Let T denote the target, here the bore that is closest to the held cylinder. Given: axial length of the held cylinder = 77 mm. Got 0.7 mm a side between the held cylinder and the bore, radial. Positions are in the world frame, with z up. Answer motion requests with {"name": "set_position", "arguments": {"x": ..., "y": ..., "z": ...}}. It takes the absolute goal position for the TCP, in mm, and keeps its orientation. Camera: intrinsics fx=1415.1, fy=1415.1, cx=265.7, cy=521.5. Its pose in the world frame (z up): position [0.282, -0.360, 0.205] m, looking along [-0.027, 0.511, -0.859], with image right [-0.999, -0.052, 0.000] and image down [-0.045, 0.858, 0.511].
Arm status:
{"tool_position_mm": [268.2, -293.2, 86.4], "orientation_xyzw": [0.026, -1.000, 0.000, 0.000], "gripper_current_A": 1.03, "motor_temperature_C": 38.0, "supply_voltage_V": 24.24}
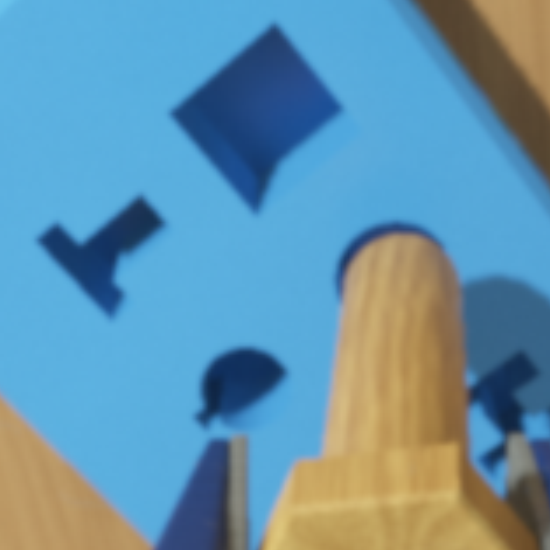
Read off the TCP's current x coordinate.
268.2 mm

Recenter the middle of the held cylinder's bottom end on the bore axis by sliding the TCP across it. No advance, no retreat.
{"name": "set_position", "arguments": {"x": 268.0, "y": -289.3, "z": 86.4}}
